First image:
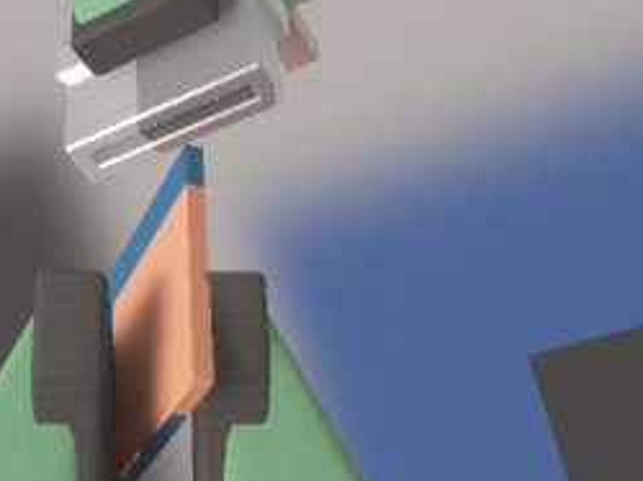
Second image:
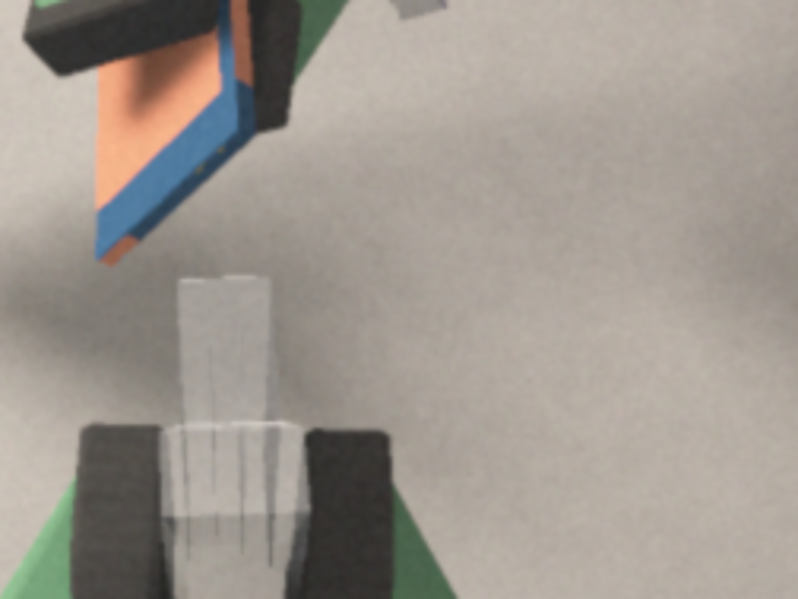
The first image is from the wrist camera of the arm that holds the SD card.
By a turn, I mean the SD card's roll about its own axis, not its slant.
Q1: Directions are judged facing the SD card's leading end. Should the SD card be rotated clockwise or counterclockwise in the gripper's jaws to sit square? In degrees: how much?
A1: 23° clockwise
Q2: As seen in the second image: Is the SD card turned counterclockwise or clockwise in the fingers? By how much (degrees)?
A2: 23° counterclockwise
